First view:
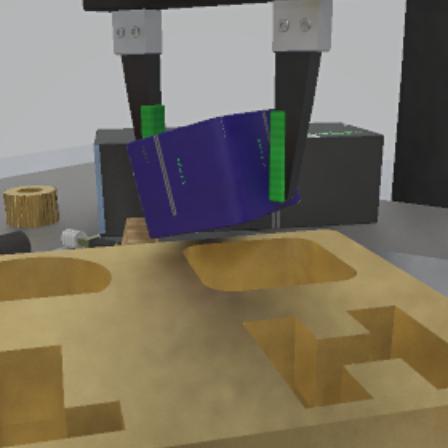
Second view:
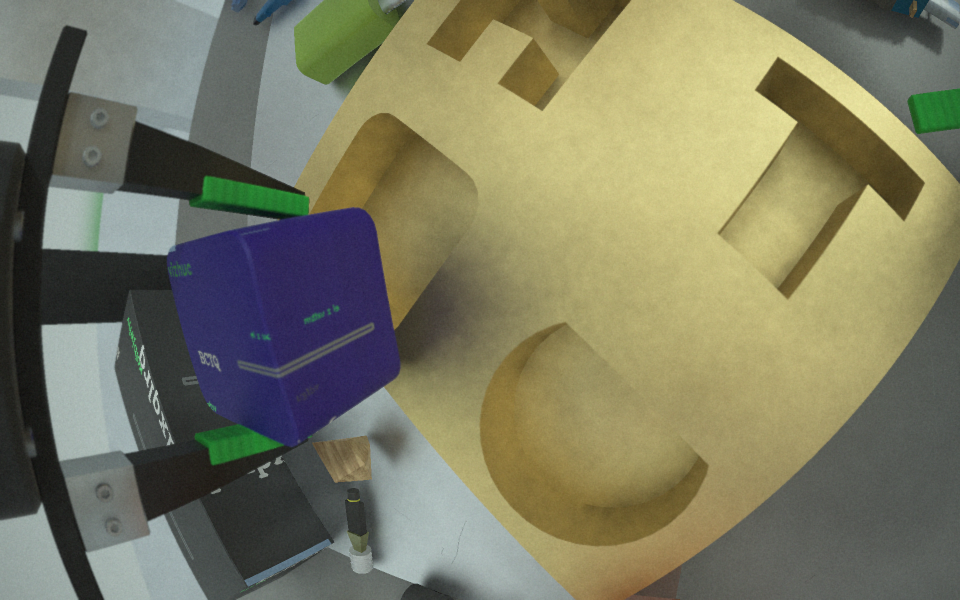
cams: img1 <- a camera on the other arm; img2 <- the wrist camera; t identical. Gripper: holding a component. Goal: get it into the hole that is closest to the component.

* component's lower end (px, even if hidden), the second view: (327, 297)
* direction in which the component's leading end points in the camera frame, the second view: [0.47, -0.27, 0.84]
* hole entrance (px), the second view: (376, 218)
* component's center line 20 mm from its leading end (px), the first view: (214, 171)
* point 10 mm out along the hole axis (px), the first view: (265, 235)
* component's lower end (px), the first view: (225, 220)
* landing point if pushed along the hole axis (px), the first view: (226, 245)

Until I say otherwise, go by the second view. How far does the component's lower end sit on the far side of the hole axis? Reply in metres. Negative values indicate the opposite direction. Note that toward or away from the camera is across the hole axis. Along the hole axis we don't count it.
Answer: 0.006
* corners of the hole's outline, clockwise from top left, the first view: (177, 246), (306, 235), (368, 278), (210, 293)
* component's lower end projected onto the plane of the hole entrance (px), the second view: (352, 297)
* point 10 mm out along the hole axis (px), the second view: (353, 213)
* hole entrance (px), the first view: (265, 261)

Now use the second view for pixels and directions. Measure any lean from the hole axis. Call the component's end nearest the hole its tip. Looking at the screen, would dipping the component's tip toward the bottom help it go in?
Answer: Yes

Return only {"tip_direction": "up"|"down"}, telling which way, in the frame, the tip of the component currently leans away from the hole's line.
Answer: {"tip_direction": "up"}
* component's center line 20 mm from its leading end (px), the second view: (274, 317)

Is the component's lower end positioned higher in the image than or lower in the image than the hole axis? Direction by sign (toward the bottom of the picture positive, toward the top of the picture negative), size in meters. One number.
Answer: 0.025

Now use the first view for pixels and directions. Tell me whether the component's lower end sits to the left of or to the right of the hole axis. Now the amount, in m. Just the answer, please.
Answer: 0.015 m left

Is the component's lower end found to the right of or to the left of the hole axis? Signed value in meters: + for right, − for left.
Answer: -0.015
